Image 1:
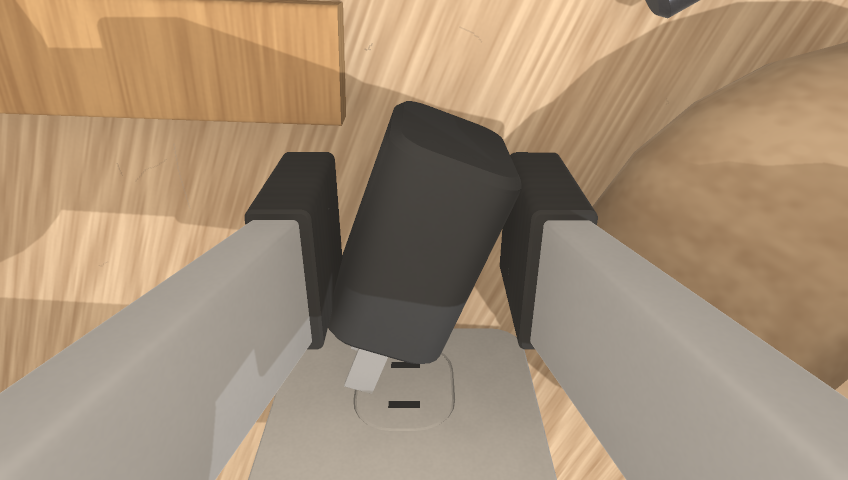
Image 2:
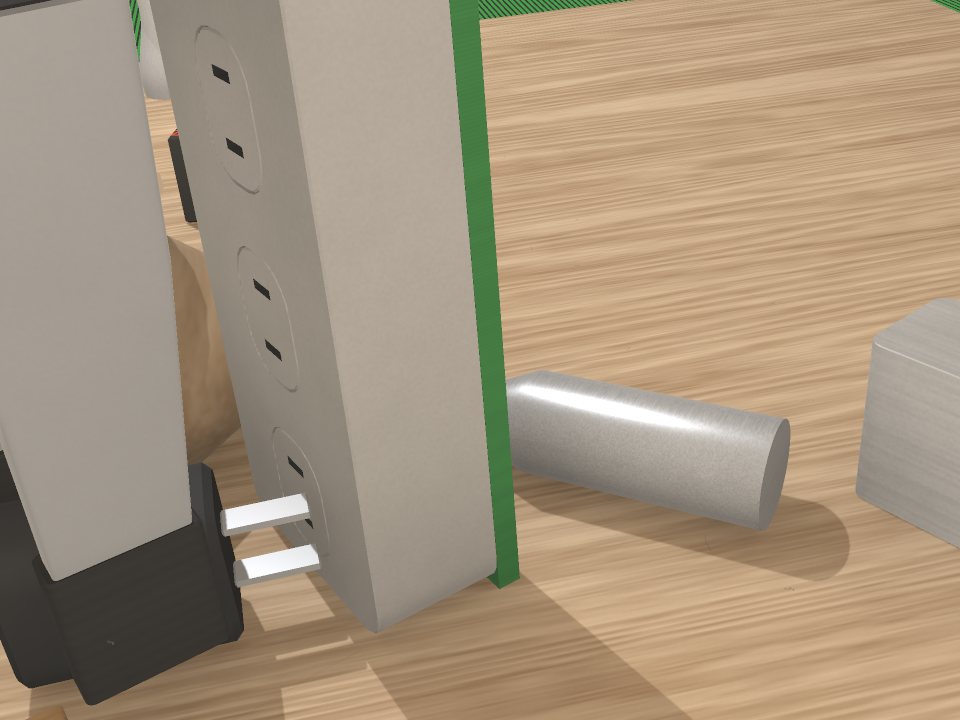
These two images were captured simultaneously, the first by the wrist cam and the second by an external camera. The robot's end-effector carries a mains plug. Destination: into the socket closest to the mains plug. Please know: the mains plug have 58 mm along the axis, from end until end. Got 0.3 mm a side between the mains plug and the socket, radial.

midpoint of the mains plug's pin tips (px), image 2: [314, 530]
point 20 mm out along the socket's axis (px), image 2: [207, 532]
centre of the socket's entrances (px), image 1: [404, 383]
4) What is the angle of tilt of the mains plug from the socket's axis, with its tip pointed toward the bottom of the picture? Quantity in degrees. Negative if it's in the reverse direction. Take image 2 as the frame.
11.9
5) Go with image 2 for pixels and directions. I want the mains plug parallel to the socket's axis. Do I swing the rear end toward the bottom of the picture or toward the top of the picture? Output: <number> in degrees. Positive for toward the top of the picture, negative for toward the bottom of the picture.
-11.9
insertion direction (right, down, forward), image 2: [0.82, -0.34, 0.46]
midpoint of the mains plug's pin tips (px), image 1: [360, 369]
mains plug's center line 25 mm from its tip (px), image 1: [397, 281]
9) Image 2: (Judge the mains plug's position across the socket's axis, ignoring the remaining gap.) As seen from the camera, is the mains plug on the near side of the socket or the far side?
near
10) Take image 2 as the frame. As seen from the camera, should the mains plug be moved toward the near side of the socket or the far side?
far
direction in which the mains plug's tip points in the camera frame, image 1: [-0.35, 0.83, 0.43]
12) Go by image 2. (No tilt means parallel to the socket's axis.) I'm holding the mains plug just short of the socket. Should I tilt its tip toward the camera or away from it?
Away from the camera.
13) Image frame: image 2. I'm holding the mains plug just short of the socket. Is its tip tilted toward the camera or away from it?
Toward the camera.
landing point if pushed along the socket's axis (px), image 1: [361, 377]
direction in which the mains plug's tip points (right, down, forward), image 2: [0.97, -0.19, 0.17]
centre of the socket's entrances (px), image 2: [300, 492]
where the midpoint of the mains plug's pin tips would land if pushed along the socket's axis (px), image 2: [325, 525]
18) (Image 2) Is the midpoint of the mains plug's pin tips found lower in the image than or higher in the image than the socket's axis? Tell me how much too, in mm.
8.0 mm lower
